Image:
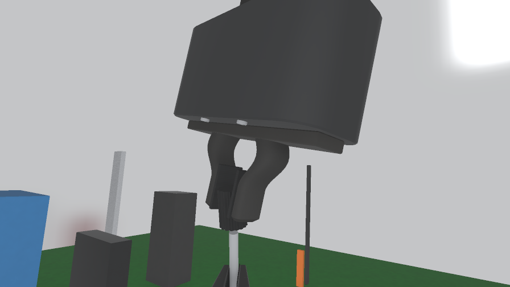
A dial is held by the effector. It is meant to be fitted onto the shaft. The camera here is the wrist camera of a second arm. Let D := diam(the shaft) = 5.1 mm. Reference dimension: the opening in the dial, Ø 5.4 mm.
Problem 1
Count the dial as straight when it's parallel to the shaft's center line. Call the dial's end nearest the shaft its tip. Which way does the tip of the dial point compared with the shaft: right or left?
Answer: Right
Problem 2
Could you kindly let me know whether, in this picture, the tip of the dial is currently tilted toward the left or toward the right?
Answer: The tip is tilted toward the right.
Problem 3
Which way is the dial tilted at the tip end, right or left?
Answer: Right
